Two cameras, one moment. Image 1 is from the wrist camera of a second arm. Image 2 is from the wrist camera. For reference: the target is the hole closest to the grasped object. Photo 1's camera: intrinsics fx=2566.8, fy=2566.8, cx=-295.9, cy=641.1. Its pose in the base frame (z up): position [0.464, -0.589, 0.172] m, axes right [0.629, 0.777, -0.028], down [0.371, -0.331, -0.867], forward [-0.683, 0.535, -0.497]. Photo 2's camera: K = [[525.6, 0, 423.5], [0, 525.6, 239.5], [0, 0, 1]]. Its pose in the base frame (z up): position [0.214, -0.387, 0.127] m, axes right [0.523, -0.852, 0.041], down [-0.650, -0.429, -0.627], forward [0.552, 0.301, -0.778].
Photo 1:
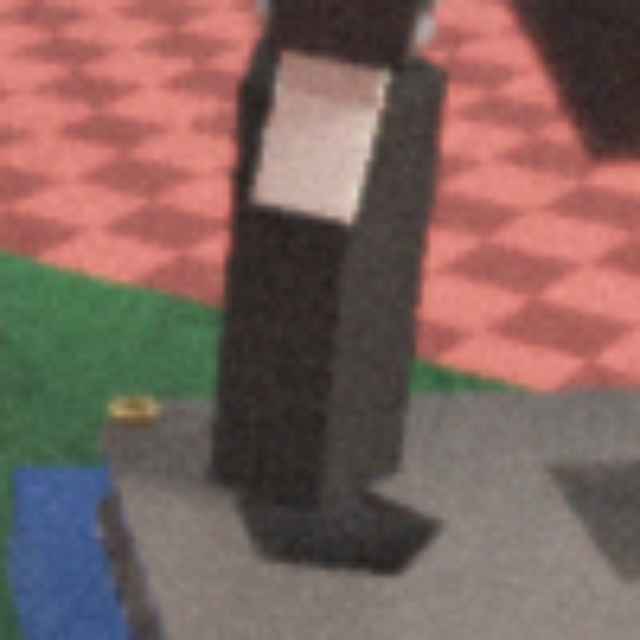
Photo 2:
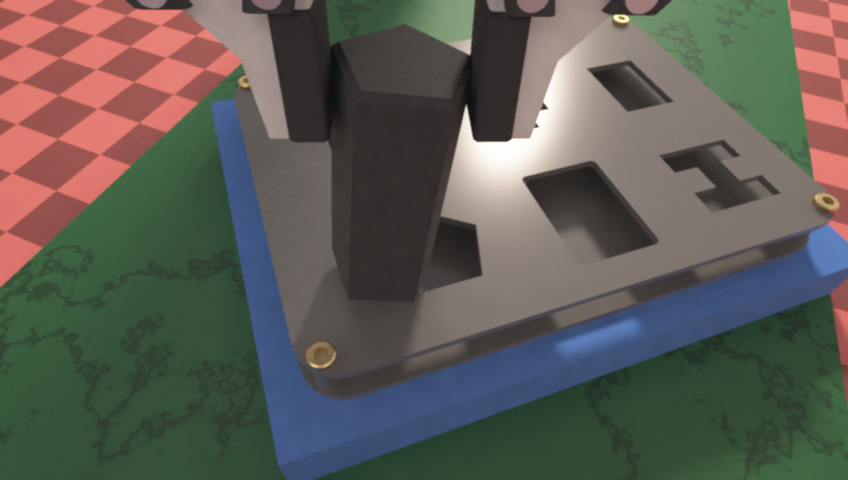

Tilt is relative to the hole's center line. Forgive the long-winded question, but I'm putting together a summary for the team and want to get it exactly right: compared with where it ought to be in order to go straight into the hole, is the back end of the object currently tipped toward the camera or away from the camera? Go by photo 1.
Toward
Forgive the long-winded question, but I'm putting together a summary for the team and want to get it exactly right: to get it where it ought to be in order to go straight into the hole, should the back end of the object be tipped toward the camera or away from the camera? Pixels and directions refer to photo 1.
Away
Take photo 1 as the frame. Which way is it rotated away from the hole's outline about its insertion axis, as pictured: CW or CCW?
CW
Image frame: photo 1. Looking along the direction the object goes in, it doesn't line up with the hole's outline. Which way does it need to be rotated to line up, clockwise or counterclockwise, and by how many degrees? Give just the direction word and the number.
counterclockwise 18.4
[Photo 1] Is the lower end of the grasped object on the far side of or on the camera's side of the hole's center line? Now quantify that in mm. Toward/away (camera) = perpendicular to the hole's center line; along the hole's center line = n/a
far side, 14 mm
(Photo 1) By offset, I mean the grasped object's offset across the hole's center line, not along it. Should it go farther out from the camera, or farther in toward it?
Farther in toward the camera, 14 mm.
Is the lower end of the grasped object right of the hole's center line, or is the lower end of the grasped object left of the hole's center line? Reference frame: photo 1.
left
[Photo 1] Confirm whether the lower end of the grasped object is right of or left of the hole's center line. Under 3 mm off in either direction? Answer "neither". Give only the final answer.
left
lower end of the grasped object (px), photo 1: (297, 468)
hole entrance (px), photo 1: (336, 527)
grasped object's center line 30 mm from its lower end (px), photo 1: (317, 260)
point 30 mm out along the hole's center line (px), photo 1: (360, 305)
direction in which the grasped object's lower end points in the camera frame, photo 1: [0.05, 0.82, 0.57]
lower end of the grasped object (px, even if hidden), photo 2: (381, 267)
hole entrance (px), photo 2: (435, 249)
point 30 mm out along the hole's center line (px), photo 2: (443, 161)
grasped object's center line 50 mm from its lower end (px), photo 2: (401, 94)
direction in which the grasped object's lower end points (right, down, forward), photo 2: [-0.13, 0.63, 0.76]
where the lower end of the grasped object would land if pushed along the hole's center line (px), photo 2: (381, 269)
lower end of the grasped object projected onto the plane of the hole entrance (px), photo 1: (296, 476)
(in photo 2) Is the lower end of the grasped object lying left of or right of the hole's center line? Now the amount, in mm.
left, 13 mm
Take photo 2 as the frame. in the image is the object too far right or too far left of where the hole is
too far left
